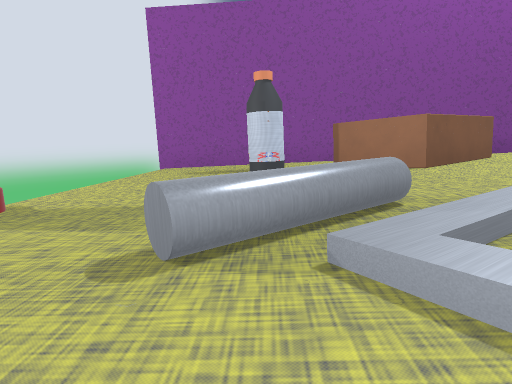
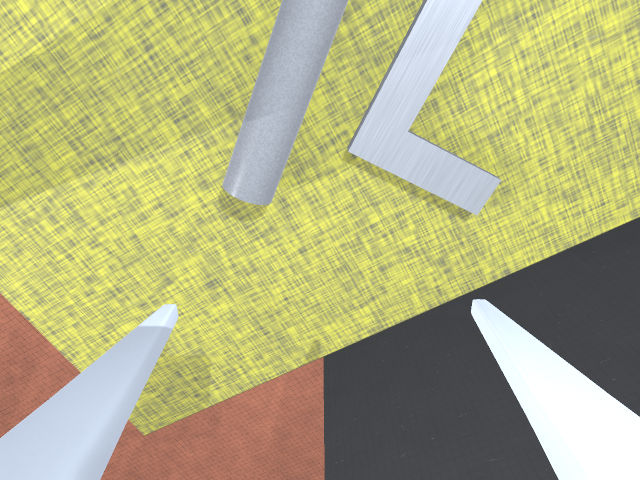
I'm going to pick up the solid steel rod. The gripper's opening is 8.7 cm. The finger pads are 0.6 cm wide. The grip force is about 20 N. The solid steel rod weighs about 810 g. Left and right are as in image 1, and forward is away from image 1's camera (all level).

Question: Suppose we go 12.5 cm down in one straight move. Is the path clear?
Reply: No.
